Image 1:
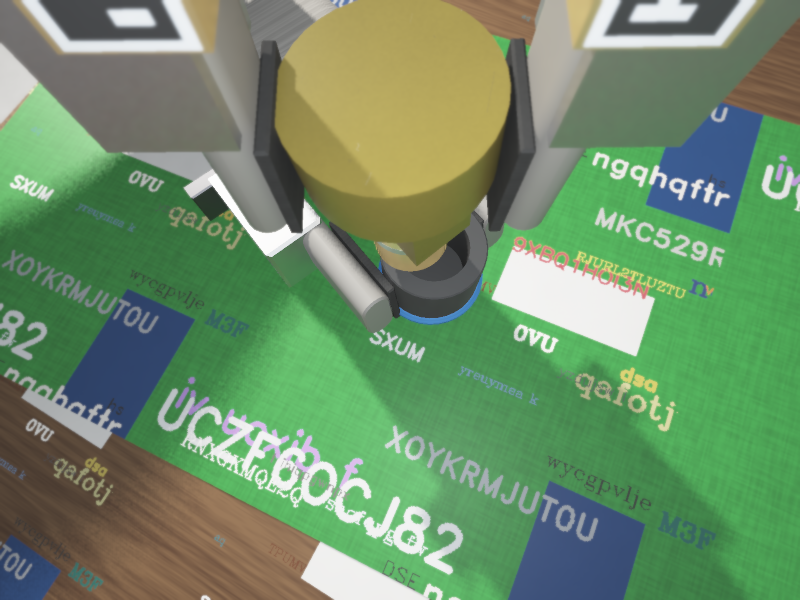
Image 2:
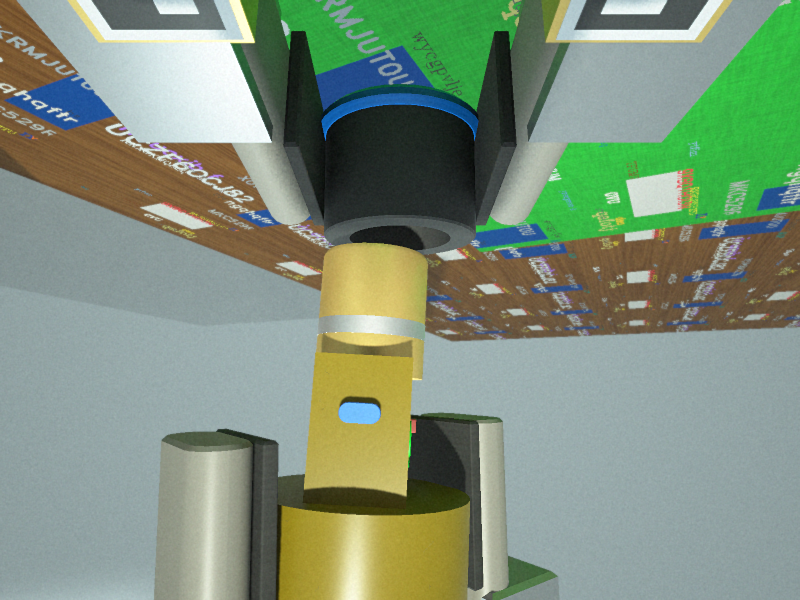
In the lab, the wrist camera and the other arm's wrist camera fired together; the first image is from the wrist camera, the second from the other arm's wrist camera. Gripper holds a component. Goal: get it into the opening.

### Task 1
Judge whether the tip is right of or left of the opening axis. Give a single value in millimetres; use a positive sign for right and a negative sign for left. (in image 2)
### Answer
-5
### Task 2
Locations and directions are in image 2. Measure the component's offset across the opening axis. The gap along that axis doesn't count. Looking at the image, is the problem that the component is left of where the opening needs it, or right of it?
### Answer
It's left of it.
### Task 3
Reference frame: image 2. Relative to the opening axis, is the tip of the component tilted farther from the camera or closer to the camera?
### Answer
Farther
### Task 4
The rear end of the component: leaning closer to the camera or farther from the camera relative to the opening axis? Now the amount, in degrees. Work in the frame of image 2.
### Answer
2° closer
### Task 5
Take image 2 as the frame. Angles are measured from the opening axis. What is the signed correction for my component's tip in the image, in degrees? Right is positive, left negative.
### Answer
-3°
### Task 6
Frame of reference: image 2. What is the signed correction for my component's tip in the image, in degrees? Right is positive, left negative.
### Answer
-3°
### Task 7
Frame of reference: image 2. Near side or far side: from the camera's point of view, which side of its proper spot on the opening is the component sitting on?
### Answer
Near side
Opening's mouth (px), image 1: (433, 246)
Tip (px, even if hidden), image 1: (411, 238)
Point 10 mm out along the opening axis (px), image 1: (435, 232)
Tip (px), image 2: (376, 257)
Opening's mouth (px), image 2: (400, 239)
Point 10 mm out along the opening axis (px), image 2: (400, 288)
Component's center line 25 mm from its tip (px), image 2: (367, 388)
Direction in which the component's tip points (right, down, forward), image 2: [0.06, -0.98, 0.18]
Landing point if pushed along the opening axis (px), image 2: (376, 233)
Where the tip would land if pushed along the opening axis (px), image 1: (411, 244)
